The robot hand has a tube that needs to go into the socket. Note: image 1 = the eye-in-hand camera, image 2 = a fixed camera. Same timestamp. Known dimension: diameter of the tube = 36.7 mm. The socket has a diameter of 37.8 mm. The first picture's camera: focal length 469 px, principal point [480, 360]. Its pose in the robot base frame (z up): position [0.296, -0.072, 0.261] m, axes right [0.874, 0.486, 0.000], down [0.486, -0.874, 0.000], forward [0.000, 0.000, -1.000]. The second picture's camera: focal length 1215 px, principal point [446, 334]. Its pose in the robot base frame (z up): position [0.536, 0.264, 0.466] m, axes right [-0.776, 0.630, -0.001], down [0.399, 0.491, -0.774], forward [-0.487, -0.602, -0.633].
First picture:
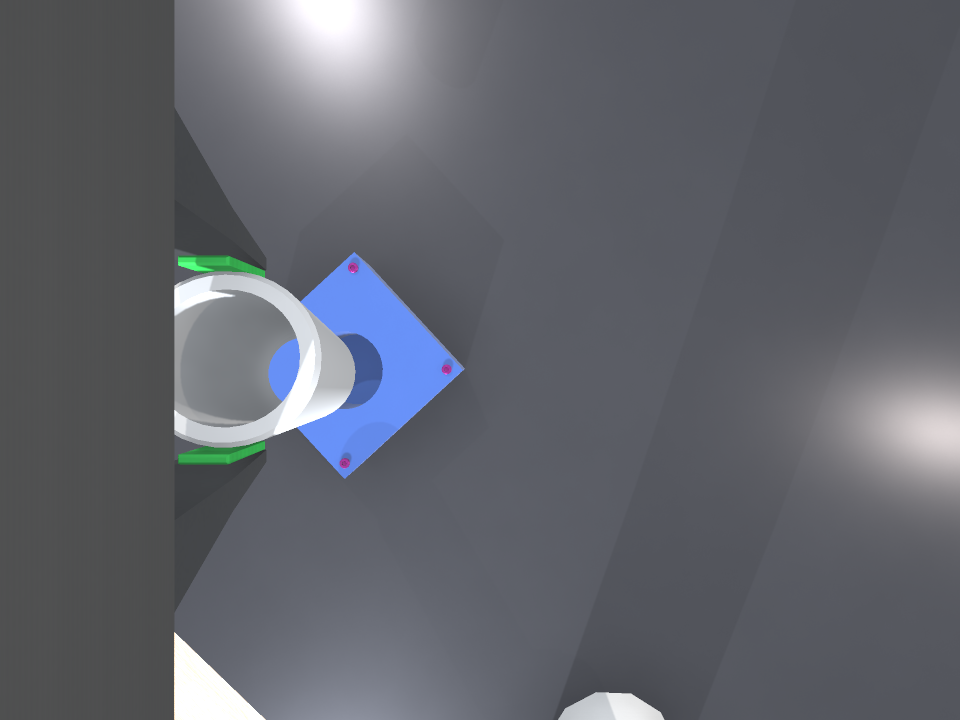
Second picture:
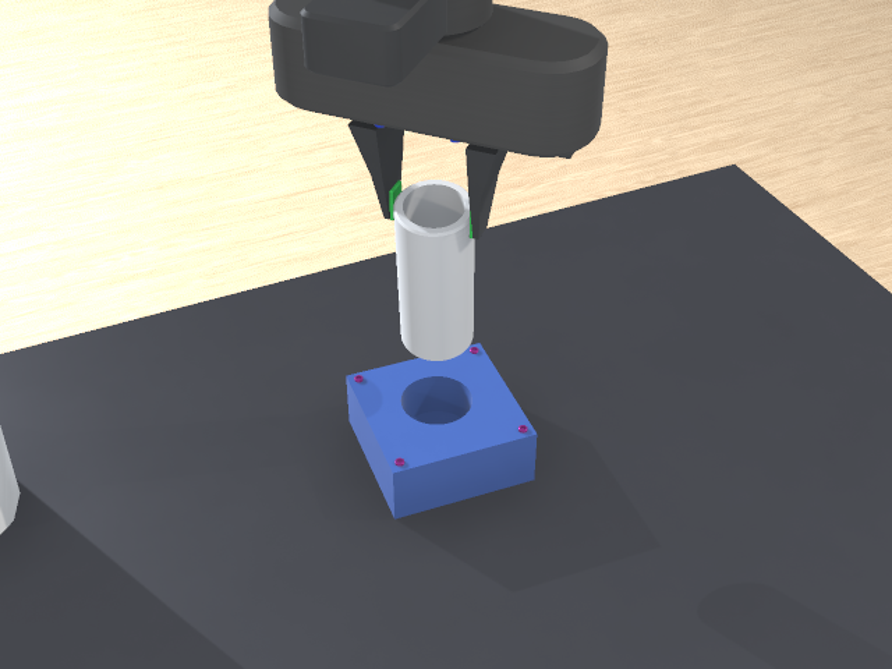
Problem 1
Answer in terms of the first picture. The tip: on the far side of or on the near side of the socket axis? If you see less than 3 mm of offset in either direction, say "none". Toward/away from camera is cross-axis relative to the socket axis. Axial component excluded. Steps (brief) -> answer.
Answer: The first picture: tip at [306, 373], socket at [343, 370]
The second picture: tip at [437, 332], socket at [436, 399]
Let g be the gap along the axis, d the offset away from the first picture's camera, and s the offset downward in the first picture
s ≈ -0.1 mm
In the first picture it looks 13.9 mm out along the axis: 0.28 g + 0.96 d = 13.9
In the second picture it looks 33.9 mm out along the axis: 0.74 g + 0.64 d + 0.21 s = 33.9
Solving: g = 44.6 mm, d = 1.5 mm
Answer: none
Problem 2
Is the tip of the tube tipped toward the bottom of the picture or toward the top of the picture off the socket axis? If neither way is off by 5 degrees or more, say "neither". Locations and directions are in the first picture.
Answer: neither
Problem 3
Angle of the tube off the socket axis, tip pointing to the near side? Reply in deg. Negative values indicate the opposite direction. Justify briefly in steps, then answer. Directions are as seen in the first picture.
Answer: Tip at [306, 373]
50 mm back along its center line: [274, 366]
If it were straight, that would be at [241, 377]
The difference has a component of 32.1 px to the near side
At about 3.51 px/mm, that's 32.1 / 3.51 = 9.1 mm
Its back end leans asin(9.1 / 50) = 10° that way, so its tip points to the far side
Answer: -10
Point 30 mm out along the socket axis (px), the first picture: [323, 371]
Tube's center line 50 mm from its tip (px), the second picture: [435, 264]
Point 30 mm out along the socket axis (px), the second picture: [436, 356]
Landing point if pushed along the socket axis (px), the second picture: [437, 398]
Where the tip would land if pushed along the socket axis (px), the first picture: [340, 370]
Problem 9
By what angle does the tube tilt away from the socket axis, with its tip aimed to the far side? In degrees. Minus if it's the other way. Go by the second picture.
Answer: 11
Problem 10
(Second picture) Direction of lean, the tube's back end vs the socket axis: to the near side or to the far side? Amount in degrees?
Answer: Near side, 11 degrees
